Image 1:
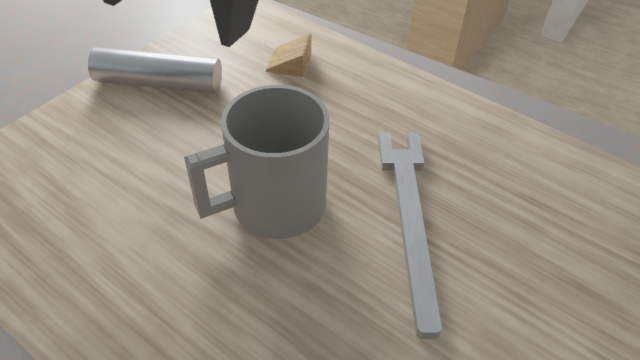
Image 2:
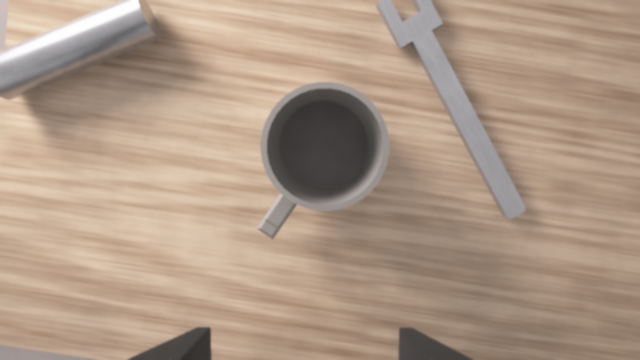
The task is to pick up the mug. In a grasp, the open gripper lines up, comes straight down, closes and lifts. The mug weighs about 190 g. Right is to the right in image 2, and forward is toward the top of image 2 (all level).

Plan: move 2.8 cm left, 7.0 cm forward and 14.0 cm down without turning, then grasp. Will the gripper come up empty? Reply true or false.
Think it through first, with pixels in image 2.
Open fingertips: (217, 139) and (317, 140)
Their height above the table: 5.5 cm
Way in: clear.
The fingers overlap it by 3.1 cm from their tips.
Width at the pads: 0.7 cm
Once gripped, the pads press on it about 15° from head-on.
Weight: about 190 g
Center of mass: (318, 153), 3.2 cm horizontally from the middle of where it's gripped
The pads can hold that.
Answer: false
